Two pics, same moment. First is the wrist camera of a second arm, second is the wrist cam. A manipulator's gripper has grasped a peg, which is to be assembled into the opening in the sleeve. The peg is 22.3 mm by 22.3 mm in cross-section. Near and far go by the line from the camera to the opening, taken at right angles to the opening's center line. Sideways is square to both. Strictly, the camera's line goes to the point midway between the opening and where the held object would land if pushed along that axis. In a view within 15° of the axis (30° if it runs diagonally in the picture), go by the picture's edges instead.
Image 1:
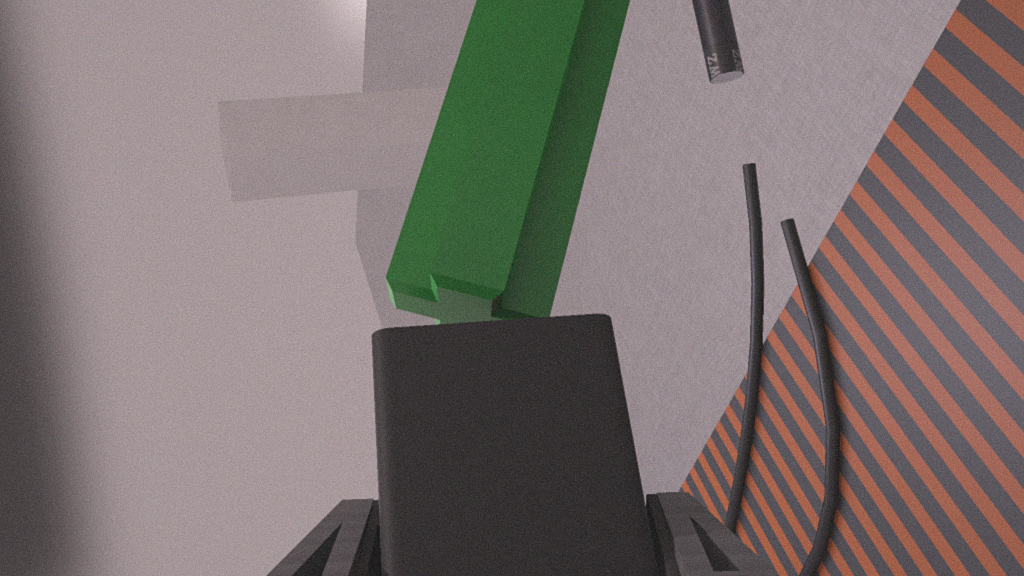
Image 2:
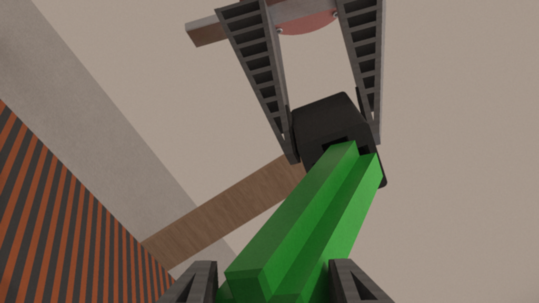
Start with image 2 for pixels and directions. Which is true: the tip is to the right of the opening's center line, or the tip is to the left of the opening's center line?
right
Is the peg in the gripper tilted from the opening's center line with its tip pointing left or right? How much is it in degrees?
right, 19.5°
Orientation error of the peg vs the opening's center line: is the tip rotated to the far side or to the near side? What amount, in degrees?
far side, 10.2°
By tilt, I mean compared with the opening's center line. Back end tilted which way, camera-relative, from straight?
Toward the camera.
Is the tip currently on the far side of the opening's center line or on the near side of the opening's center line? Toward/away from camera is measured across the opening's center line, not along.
near side
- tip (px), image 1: [464, 318]
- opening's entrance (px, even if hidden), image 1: [487, 368]
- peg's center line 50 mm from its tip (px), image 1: [549, 23]
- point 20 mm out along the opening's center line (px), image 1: [473, 241]
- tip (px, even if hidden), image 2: [351, 168]
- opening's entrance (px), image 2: [343, 166]
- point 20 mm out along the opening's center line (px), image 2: [351, 186]
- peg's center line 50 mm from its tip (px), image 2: [315, 227]
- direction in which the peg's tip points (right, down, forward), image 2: [0.37, -0.31, 0.87]
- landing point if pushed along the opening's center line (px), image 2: [348, 162]
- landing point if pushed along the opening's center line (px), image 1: [469, 367]
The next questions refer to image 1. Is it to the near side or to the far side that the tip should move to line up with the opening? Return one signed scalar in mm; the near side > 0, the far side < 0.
-1
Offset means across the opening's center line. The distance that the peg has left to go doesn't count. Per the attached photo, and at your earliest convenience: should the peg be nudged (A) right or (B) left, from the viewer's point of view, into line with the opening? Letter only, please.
A
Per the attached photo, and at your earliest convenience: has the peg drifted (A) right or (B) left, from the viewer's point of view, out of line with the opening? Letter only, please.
B
